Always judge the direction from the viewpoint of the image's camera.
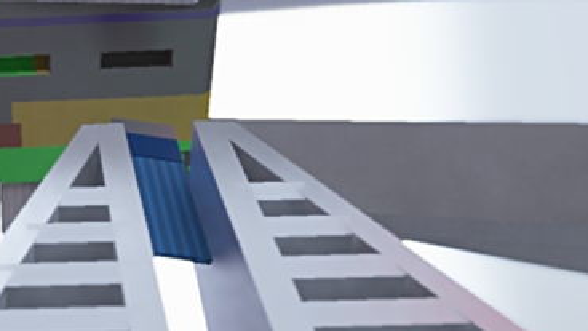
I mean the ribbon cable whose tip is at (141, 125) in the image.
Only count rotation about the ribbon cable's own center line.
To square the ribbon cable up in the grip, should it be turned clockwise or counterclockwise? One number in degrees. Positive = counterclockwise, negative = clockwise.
11
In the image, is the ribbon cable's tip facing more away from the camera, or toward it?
away
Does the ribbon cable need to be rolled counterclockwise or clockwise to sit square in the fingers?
counterclockwise
